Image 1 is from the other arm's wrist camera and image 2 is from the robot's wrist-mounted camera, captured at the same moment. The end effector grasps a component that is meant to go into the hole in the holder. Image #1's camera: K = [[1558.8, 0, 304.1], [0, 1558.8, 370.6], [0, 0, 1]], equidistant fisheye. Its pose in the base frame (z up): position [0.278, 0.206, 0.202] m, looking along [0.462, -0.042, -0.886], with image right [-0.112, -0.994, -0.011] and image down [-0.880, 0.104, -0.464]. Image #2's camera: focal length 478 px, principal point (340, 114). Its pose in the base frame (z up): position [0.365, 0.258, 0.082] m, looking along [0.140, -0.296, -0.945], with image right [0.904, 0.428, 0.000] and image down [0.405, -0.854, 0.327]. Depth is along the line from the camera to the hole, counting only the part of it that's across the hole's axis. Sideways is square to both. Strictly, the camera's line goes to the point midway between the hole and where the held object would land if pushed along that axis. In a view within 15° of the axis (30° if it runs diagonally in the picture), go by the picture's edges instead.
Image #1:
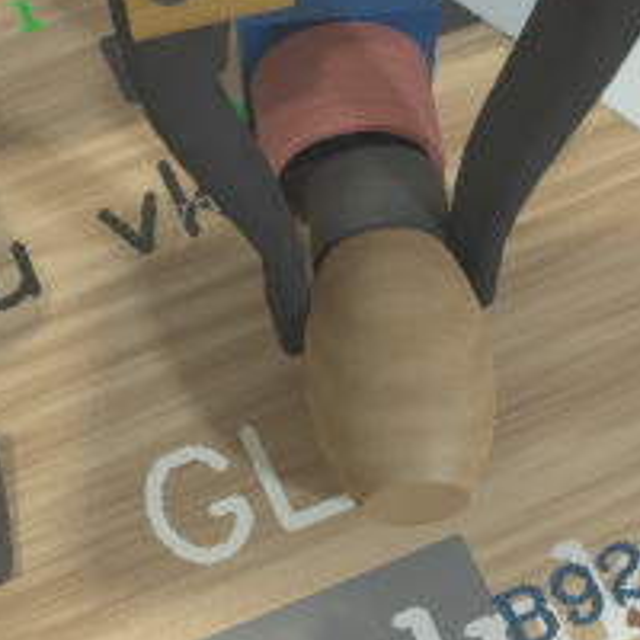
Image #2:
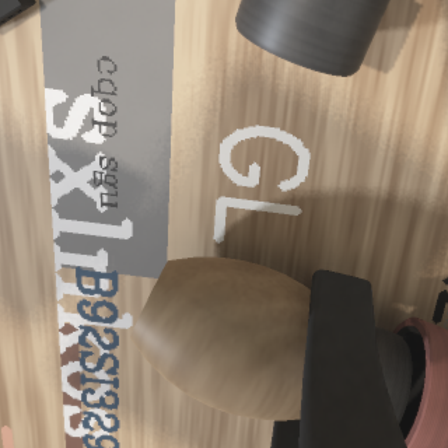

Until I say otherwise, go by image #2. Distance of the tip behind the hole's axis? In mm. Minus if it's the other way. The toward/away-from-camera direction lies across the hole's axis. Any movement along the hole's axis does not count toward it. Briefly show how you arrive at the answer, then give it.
Image #2: tip at (387, 388), hole at (396, 385)
Image #1: tip at (374, 184), hole at (355, 178)
Let g be the gap along the axis, d the offset away from image #2's camera, and s the offset downward in image #2
s ≈ 1.1 mm
In image #2 it looks 1.7 mm out along the axis: 0.91 g + 0.41 d = 1.7
In image #1 it looks 2.8 mm across the axis (right is positive): 0.62 d + 0.79 s = 2.8
Solving: g = 0.5 mm, d = 3.1 mm
Answer: 3.1
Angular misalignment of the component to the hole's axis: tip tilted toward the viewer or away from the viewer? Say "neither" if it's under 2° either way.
neither
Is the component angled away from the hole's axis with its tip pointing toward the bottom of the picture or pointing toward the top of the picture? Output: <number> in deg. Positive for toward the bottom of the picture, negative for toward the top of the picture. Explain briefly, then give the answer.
Tip at (387, 388)
50 mm back along its center line: (167, 304)
If it were straight, that would be at (165, 307)
The difference has a component of 3.5 px toward the top of the picture
At about 5.62 px/mm, that's 3.5 / 5.62 = 0.6 mm
Its back end leans asin(0.6 / 50) = 1° that way, so its tip points toward the bottom of the picture
Answer: 1
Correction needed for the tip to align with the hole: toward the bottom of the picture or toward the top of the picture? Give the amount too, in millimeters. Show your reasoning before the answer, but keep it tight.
Tip at (387, 388), hole at (396, 385)
Gap along the axis ≈ 0.4 mm
Pushed straight in, it lands at (389, 389)
Its miss has a component of 5.8 px toward the bottom of the picture
Scale that way ≈ 5.28 px/mm
Offset = 5.8 / 5.28 = 1.1 mm
Answer: 1.1 mm up
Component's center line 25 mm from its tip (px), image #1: (393, 325)
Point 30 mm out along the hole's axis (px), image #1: (381, 349)
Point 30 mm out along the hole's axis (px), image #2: (264, 337)
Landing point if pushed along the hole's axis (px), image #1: (374, 182)
